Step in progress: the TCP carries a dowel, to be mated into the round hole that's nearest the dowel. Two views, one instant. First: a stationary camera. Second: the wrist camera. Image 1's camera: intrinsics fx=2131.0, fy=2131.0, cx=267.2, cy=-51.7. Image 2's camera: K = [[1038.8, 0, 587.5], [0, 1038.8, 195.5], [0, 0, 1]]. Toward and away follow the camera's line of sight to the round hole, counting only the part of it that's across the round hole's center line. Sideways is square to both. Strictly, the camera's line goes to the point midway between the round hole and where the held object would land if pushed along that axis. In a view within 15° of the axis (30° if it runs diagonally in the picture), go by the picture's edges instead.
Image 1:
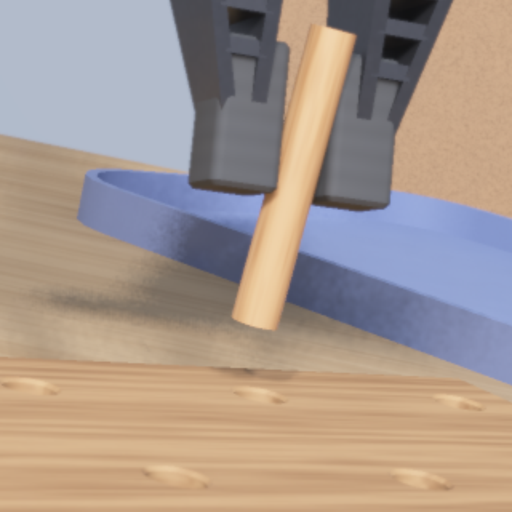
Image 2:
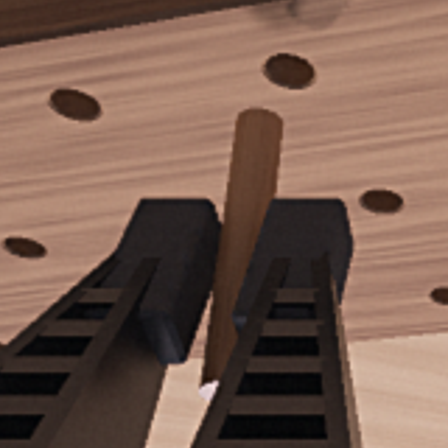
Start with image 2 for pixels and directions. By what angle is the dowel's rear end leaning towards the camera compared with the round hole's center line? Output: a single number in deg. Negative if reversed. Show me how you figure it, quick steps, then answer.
If it were straight, the dowel would be seen about 54° from end-on
It's seen about 53° from end-on
Its rear end leans 54 - 53 = 1° nearer to the camera, so its tip points further from the camera
=> 1

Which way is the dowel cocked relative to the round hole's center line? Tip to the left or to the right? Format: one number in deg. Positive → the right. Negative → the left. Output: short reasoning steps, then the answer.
Tip at (260, 122)
20 mm back along its center line: (240, 286)
If it were straight, that would be at (223, 287)
The difference has a component of 16.1 px to the right
At about 10.96 px/mm, that's 16.1 / 10.96 = 1.5 mm
Its rear end leans asin(1.5 / 20) = 4° that way, so its tip points to the left
=> -4

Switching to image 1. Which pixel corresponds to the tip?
(254, 322)

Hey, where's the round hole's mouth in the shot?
(259, 394)

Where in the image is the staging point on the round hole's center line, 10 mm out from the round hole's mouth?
(278, 298)

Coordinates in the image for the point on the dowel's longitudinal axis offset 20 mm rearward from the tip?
(305, 132)

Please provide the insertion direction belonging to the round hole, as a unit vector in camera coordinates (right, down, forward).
[-0.19, 0.98, 0.01]

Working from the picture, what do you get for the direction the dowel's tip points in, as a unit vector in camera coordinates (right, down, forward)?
[-0.26, 0.97, -0.02]

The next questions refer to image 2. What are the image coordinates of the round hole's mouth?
(289, 71)

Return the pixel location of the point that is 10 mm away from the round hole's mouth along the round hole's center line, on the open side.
(274, 144)

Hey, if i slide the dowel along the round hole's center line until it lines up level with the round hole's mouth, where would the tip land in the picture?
(271, 70)

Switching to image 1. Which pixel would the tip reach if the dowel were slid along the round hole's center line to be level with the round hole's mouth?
(240, 392)

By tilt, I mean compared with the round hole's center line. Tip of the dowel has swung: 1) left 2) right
1

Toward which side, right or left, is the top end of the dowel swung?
right
